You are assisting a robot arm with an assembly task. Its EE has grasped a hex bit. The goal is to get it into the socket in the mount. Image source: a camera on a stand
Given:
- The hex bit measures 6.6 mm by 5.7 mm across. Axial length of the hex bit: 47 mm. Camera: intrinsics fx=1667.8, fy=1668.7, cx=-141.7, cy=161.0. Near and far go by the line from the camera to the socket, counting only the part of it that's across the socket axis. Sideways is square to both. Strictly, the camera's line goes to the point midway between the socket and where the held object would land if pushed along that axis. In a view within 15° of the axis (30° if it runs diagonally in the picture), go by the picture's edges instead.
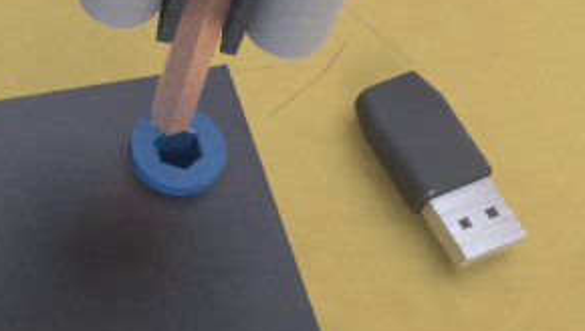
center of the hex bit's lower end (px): (170, 117)
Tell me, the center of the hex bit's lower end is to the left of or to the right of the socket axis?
left
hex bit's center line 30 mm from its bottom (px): (204, 7)
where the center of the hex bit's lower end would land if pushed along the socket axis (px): (169, 118)
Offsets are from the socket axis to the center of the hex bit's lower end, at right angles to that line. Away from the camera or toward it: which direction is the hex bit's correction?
Toward the camera.
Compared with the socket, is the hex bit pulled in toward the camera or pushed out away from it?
Pushed out
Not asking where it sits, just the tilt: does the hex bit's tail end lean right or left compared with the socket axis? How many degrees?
left, 2 degrees
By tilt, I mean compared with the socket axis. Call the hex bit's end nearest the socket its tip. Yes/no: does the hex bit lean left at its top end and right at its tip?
yes
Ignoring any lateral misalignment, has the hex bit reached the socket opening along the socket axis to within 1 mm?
yes
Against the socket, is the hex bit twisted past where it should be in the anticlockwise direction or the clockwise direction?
clockwise
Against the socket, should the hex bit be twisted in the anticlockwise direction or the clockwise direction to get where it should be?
anticlockwise
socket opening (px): (178, 146)
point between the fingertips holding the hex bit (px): (199, 14)
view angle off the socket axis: 31 degrees
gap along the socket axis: 0.3 mm
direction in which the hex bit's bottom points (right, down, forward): [0.01, 0.47, 0.88]
